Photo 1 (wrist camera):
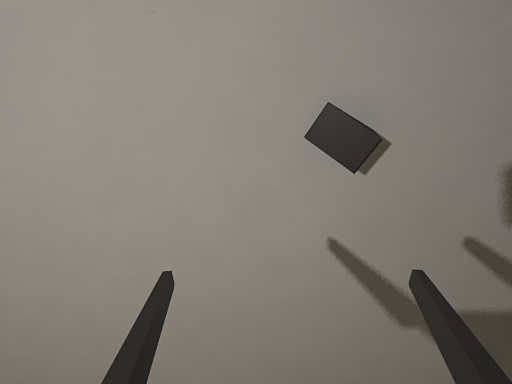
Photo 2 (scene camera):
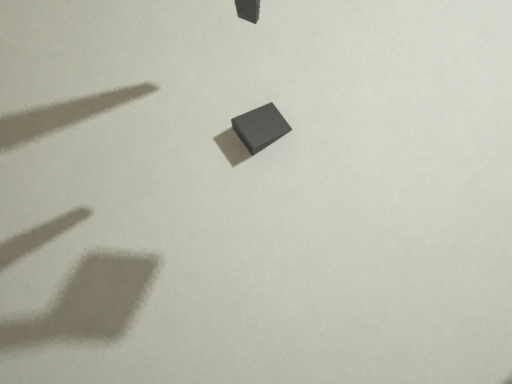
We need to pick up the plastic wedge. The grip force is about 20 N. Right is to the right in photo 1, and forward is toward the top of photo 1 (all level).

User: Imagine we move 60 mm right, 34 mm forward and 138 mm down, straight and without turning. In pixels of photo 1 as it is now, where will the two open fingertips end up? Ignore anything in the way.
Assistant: (291, 109) and (429, 106)

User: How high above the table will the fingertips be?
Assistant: 11 mm

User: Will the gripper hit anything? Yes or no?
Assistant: No
